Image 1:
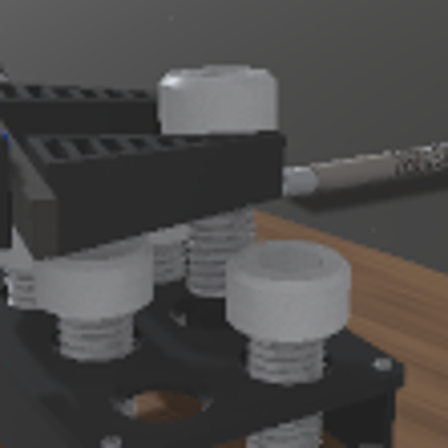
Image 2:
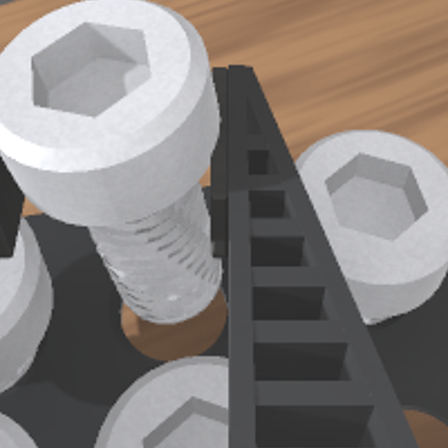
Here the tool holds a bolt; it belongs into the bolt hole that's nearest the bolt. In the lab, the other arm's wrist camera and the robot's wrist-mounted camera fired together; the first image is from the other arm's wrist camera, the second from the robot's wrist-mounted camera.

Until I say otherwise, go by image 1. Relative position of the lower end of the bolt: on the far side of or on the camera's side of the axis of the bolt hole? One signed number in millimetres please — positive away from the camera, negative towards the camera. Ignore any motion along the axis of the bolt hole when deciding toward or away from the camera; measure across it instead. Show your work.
Image 1: lower end at [222, 288], bolt hole at [213, 310]
Image 2: lower end at [171, 276], bolt hole at [173, 304]
Let g be the gap along the axis, d the offset away from image 1's camera, and s the offset to the right in image 1
s ≈ 2.4 mm
In image 1 it looks 6.1 mm out along the axis: 0.91 g + 0.42 d = 6.1
In image 2 it looks 0.3 mm across the axis (right is positive): -0.88 d + 0.48 s = 0.3
Solving: g = 6.3 mm, d = 1.0 mm
=> 1.0
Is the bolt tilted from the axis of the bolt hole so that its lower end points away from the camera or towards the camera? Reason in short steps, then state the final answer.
If it were straight, the bolt would be seen about 66° from end-on
It's seen about 74° from end-on
Its top leans 74 - 66 = 8° away from the camera, so its lower end points towards the camera
=> Towards
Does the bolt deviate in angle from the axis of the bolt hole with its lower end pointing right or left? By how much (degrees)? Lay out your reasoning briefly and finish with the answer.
Lower end at [222, 288]
50 mm back along its center line: [218, 105]
If it were straight, that would be at [223, 110]
The difference has a component of 4.9 px left
At about 3.8 px/mm, that's 4.9 / 3.8 = 1.3 mm
Its top leans asin(1.3 / 50) = 1° that way, so its lower end points right
=> 1 degree right
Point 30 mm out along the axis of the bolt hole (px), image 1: [213, 208]
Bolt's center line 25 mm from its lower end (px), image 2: [143, 204]
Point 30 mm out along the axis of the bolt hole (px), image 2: [164, 224]
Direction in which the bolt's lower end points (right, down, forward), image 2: [0.14, 0.65, 0.75]
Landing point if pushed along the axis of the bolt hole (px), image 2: [173, 291]
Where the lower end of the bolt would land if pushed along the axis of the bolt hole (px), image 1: [222, 308]
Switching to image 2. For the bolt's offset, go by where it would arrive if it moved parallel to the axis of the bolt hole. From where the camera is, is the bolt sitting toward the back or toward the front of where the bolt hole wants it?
back
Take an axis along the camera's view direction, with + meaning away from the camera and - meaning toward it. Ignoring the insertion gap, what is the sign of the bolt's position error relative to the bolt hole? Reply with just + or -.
+
